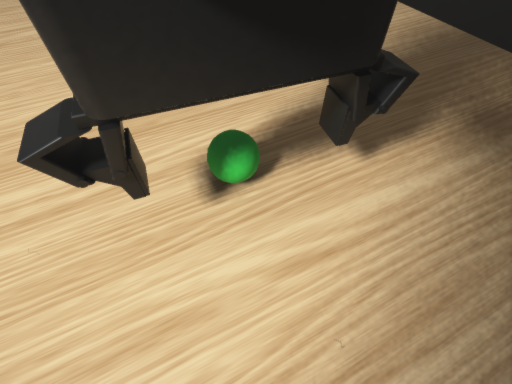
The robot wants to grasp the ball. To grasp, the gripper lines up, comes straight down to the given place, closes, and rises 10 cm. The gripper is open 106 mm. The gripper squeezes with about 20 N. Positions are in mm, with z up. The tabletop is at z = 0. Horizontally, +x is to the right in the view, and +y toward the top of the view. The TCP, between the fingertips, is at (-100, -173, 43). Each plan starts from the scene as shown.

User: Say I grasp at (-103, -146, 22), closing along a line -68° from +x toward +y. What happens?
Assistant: It's held firmly, and lifts cleanly.

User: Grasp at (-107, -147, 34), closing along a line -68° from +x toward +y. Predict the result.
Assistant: It slips out as the fingers close.

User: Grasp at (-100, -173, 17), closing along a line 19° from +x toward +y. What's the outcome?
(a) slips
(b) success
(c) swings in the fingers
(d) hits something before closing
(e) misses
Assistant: a

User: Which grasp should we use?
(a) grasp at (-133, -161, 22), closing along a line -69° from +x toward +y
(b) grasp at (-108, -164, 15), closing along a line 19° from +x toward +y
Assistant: (b)

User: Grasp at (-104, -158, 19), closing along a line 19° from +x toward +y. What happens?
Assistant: It's held firmly, and lifts cleanly.

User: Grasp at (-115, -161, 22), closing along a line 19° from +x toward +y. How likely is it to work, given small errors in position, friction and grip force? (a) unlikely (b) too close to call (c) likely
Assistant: c

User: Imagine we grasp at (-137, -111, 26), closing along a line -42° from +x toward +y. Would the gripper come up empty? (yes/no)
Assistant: yes

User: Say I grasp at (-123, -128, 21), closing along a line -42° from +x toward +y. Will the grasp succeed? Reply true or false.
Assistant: true
